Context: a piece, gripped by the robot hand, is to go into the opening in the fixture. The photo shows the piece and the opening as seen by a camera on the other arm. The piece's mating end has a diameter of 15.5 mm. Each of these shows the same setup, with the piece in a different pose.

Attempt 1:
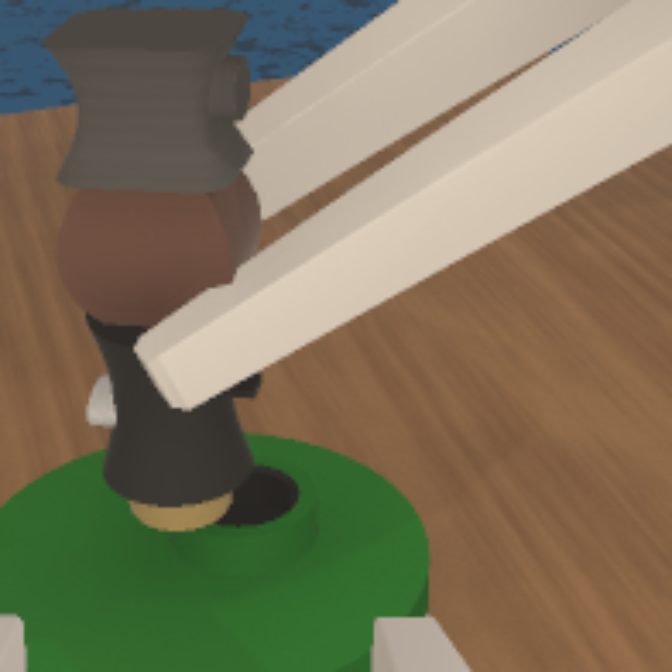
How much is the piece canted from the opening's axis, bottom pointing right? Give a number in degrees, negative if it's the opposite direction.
0

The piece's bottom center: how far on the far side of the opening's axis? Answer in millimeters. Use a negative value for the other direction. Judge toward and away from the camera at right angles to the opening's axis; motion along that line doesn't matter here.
-2

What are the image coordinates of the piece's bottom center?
(180, 502)

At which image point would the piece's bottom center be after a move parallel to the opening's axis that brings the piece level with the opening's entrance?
(181, 507)

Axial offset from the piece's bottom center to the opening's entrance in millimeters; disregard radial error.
1 mm

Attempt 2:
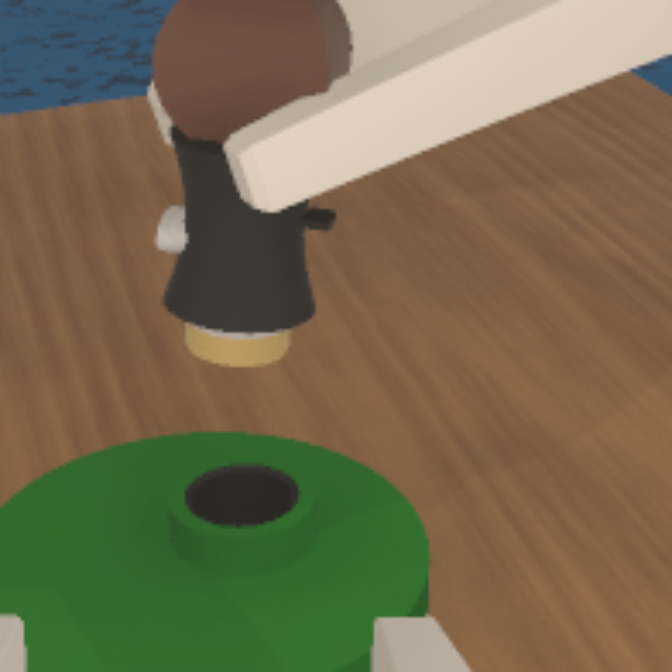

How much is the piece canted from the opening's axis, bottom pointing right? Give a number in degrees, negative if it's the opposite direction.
-6

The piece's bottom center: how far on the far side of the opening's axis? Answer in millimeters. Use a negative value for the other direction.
6

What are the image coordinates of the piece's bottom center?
(236, 345)

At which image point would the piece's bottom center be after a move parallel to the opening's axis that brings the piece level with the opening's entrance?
(243, 472)

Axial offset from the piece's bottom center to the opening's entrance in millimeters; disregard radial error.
22 mm
